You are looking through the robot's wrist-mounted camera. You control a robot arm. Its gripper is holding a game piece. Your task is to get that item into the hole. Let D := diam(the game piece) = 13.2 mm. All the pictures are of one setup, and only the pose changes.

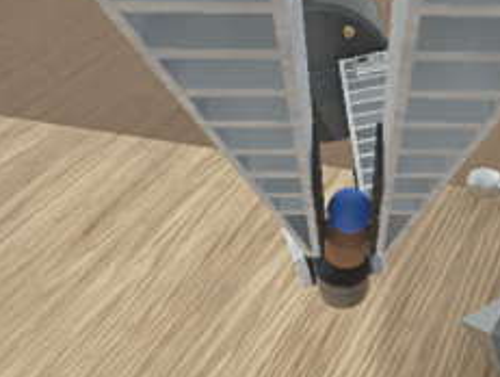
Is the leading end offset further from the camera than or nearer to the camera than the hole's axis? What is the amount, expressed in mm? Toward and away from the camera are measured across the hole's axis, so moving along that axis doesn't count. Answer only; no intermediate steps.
1.9 mm further
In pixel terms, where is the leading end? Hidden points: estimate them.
(345, 248)
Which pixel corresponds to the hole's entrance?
(342, 260)
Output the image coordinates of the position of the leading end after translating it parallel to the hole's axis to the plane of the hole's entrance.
(345, 254)
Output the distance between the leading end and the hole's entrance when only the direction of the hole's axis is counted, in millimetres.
5.4

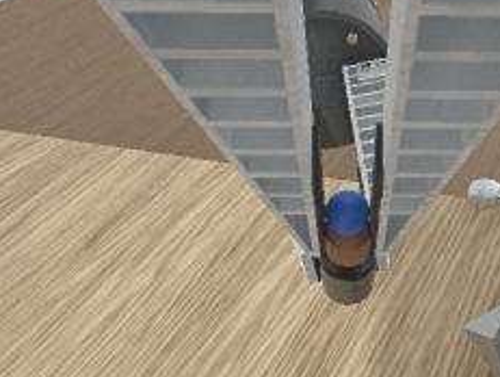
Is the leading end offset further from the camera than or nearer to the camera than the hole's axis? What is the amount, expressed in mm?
0.0 mm
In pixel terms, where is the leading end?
(347, 245)
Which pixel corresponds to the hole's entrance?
(347, 254)
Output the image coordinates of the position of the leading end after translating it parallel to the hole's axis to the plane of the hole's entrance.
(347, 254)
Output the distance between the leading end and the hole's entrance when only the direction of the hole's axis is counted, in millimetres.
6.9

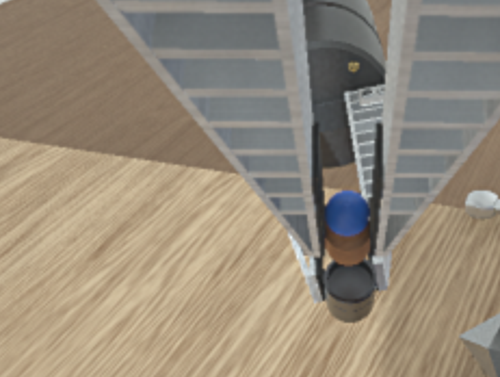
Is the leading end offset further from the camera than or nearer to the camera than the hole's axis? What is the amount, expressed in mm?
1.6 mm further
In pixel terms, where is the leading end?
(348, 244)
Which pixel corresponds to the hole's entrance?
(350, 278)
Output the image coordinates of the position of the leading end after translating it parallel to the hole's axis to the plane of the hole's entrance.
(348, 273)
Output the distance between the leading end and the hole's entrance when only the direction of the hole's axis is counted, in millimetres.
24.3

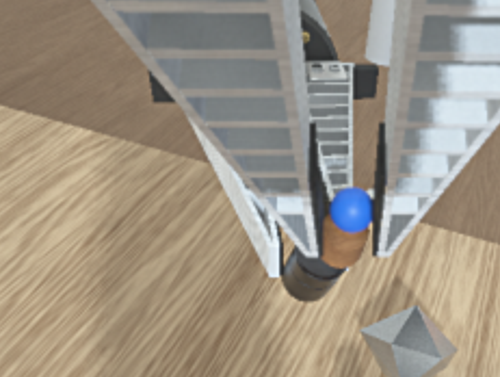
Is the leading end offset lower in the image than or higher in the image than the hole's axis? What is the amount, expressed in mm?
2.6 mm lower
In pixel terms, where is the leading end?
(339, 248)
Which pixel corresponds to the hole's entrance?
(323, 253)
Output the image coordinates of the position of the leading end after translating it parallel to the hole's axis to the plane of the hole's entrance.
(330, 261)
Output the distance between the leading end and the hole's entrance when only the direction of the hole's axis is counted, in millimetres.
11.2

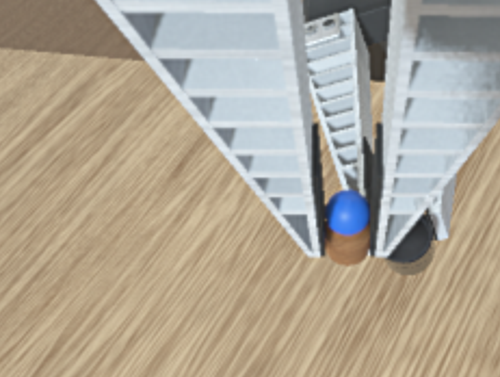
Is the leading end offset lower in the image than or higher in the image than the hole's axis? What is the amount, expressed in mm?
3.9 mm lower
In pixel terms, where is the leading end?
(347, 245)
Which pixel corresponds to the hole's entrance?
(403, 234)
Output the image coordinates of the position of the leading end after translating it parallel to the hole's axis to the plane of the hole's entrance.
(349, 248)
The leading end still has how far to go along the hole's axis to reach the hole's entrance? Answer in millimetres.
Unclear from nearly end-on: about 0 to 18 mm. A side view would settle it.
